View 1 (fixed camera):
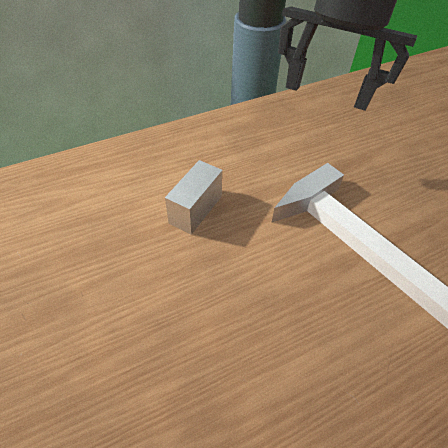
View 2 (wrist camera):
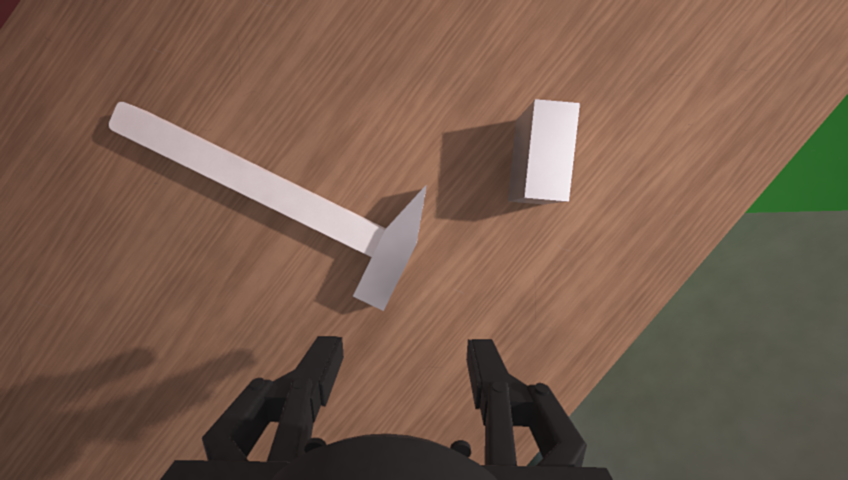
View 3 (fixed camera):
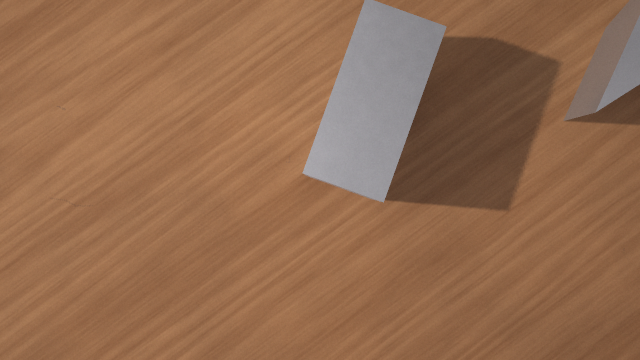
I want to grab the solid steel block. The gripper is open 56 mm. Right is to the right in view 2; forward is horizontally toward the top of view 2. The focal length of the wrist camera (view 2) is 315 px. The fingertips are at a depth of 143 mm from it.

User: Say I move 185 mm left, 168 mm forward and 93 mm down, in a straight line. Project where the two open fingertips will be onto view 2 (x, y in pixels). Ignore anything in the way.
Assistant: [113, 64] and [191, 66]

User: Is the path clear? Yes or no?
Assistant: Yes
